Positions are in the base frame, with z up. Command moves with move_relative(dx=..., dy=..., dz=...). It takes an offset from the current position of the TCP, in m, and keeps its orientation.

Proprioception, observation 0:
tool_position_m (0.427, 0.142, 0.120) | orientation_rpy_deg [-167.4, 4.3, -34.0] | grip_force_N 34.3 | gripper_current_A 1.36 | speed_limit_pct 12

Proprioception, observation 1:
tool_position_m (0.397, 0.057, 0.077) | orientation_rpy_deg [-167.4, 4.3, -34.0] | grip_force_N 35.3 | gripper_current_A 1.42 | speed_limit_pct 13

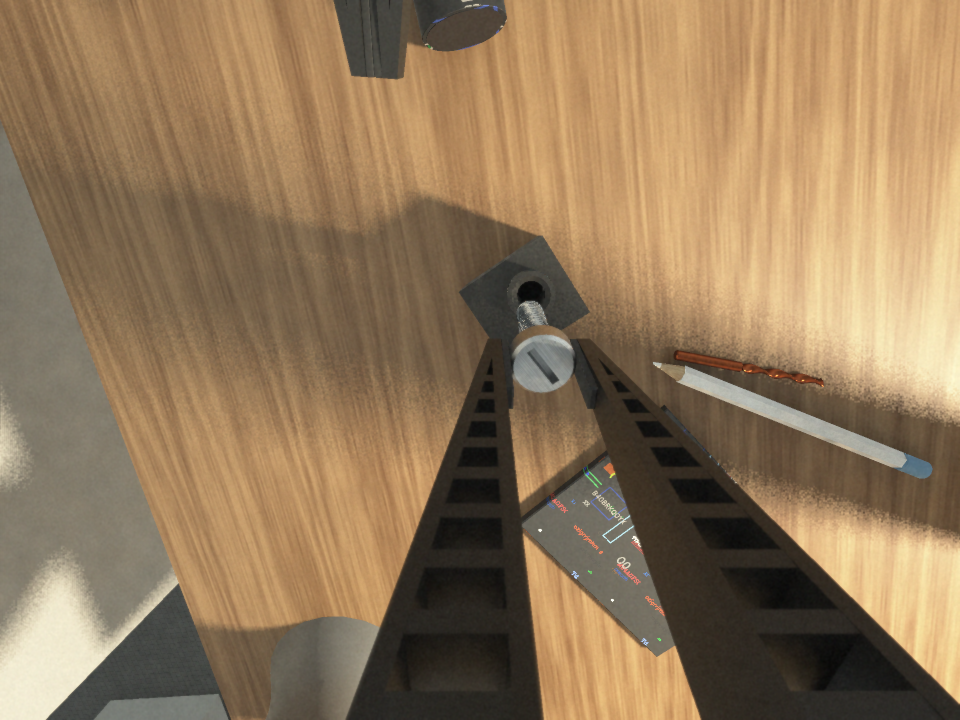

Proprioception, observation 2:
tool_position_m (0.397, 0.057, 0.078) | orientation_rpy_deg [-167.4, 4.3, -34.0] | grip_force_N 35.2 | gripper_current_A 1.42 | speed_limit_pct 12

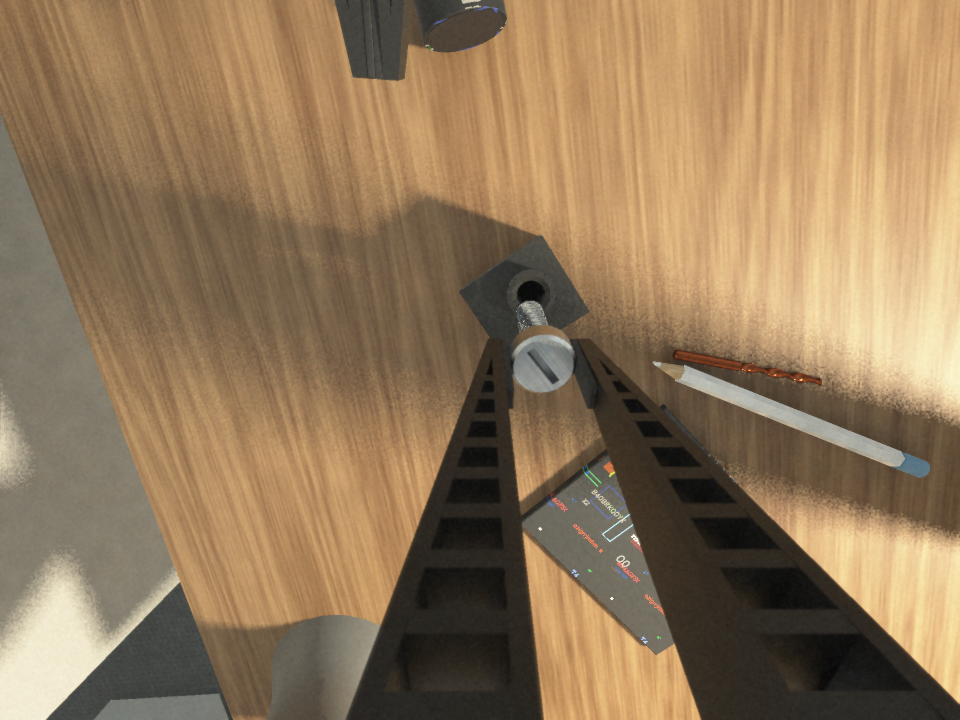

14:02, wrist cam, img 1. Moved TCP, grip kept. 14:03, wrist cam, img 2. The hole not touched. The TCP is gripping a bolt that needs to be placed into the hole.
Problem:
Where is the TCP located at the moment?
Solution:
(0.397, 0.057, 0.078)
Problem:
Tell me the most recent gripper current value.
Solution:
1.42 A
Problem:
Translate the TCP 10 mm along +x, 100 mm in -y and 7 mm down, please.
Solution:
move_relative(dx=0.010, dy=-0.100, dz=-0.007)
